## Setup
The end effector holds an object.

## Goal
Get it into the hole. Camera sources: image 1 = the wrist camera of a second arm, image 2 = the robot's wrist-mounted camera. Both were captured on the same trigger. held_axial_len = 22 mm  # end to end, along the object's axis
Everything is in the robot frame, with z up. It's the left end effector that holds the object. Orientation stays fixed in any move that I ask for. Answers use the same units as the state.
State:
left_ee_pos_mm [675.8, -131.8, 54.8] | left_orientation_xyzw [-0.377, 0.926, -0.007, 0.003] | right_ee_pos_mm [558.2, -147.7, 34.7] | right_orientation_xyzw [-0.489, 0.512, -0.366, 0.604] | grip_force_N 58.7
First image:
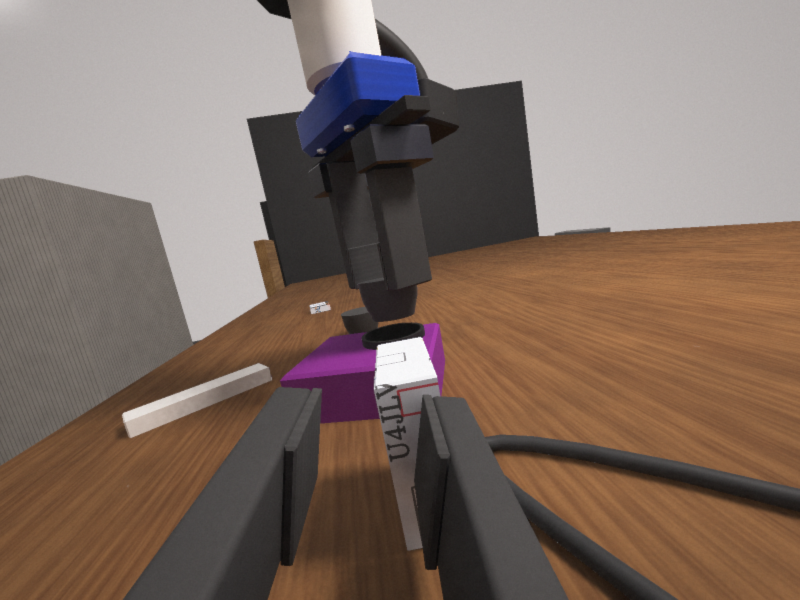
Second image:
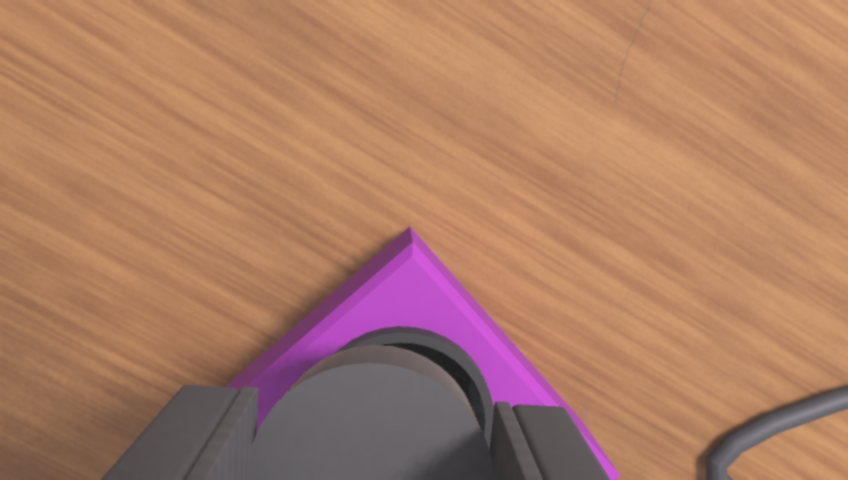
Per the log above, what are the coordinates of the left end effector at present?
[675.8, -131.8, 54.8]

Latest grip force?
58.7 N
